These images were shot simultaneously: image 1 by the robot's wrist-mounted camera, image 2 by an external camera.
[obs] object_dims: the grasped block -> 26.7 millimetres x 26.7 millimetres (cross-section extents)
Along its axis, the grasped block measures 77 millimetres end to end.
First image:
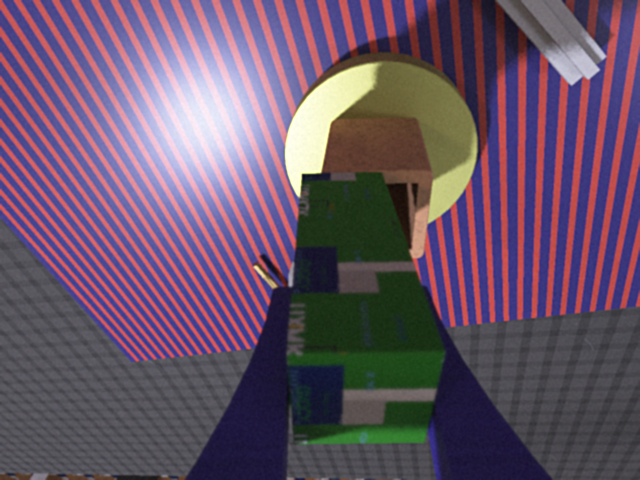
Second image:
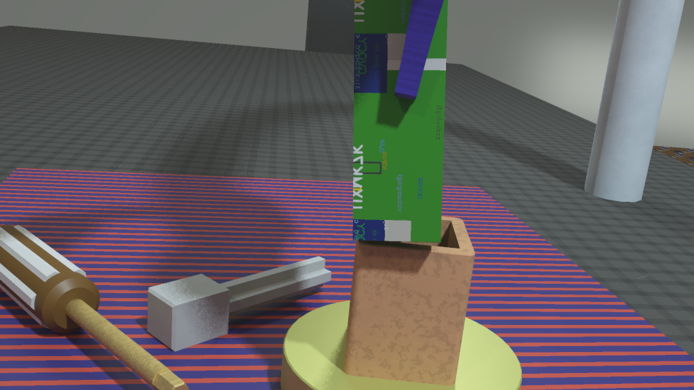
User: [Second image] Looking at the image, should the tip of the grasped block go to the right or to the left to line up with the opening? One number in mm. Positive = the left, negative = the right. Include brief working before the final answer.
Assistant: Leading end at (397, 231), opening at (413, 229)
Gap along the axis ≈ 2.7 mm
Pushed straight in, it lands at (396, 239)
Its miss has a component of 15.8 px to the left
Scale that way ≈ 3.02 px/mm
Offset = 15.8 / 3.02 = 5.2 mm
=> -5.2
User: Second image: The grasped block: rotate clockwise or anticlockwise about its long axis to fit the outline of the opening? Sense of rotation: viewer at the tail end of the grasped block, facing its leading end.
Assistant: Anticlockwise
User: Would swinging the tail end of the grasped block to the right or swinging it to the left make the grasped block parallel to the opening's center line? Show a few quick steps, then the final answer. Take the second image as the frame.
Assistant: Leading end at (397, 231)
50 mm back along its center line: (400, 74)
If it were straight, that would be at (415, 76)
The difference has a component of 16.1 px to the left
At about 3.27 px/mm, that's 16.1 / 3.27 = 4.9 mm
Its tail end leans asin(4.9 / 50) = 6° that way, so its leading end points to the right
=> Right
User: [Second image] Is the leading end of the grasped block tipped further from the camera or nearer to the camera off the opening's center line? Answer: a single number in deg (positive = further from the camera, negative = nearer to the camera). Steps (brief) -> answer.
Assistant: If it were straight, the grasped block would be seen about 71° from end-on
It's seen about 77° from end-on
Its tail end leans 77 - 71 = 6° further from the camera, so its leading end points nearer to the camera
=> -6
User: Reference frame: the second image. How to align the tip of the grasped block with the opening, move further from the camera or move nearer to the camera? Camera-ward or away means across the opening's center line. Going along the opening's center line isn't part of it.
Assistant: Further
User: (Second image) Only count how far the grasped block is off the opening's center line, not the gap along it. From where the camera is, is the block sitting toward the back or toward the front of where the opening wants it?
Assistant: front
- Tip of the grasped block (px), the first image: (340, 208)
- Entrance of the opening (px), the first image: (374, 218)
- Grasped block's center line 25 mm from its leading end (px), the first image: (345, 247)
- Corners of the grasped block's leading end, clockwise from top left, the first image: (301, 172), (381, 171), (376, 239), (303, 240)
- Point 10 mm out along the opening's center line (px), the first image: (375, 234)
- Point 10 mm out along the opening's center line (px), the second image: (417, 201)
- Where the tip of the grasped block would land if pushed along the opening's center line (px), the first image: (341, 203)
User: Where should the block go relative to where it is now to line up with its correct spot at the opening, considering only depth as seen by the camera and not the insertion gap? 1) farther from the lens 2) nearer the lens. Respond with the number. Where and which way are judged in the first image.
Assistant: 1
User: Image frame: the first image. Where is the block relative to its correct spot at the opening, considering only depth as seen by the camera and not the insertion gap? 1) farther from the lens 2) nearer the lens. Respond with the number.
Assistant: 2
